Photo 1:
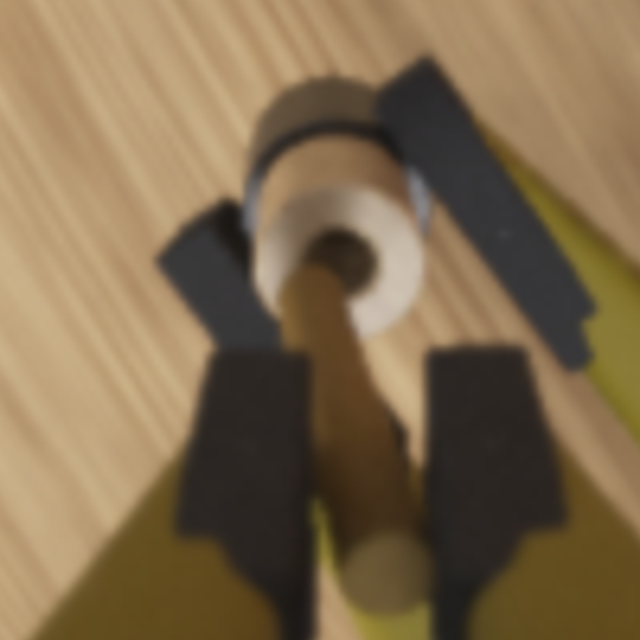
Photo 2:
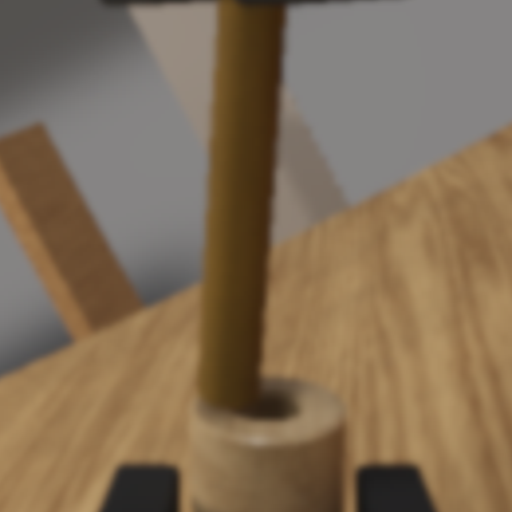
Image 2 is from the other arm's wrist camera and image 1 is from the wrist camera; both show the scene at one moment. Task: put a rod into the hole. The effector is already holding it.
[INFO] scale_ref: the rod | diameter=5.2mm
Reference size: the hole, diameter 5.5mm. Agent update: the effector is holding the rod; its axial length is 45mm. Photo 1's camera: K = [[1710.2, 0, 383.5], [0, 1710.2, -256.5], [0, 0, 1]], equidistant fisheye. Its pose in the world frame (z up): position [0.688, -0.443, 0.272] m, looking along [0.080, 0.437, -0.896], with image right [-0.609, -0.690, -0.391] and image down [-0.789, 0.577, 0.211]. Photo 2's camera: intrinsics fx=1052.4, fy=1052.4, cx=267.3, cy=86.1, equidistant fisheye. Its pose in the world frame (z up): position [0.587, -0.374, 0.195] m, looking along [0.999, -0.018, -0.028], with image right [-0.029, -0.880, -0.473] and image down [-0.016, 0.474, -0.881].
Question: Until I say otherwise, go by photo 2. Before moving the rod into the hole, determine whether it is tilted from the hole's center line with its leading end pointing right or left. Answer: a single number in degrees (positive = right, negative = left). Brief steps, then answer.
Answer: Leading end at (228, 396)
30 mm back along its center line: (251, 26)
If it were straight, that would be at (225, 23)
The difference has a component of 25.7 px right
At about 13.48 px/mm, that's 25.7 / 13.48 = 1.9 mm
Its tail end leans asin(1.9 / 30) = 4° that way, so its leading end points left
Final answer: -4
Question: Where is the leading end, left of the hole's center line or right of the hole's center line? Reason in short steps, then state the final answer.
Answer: Leading end at (228, 396), hole at (268, 405)
Gap along the axis ≈ 0.9 mm
Pushed straight in, it lands at (228, 406)
Its miss has a component of 39.5 px left
Scale that way ≈ 12.31 px/mm
Offset = 39.5 / 12.31 = 3.2 mm
Final answer: Left
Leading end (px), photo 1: (310, 296)
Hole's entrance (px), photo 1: (341, 265)
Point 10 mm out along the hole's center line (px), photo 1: (345, 308)
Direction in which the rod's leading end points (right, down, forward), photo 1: [-0.13, 0.00, 0.99]
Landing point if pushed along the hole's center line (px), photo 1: (309, 292)
